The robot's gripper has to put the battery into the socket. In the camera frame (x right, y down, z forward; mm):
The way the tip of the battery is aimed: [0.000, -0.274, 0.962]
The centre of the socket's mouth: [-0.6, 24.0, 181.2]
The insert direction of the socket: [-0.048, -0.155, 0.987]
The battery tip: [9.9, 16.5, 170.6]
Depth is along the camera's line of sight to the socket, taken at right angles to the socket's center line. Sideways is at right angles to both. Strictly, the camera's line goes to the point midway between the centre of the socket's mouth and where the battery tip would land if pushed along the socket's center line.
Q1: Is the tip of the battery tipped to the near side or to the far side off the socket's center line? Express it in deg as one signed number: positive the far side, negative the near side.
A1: -6
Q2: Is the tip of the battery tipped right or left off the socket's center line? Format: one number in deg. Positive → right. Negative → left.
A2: 4
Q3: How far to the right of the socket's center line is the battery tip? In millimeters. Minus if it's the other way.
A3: 12.1
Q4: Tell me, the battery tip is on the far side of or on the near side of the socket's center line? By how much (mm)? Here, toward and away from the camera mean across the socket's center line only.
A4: Near side, 6.2 mm
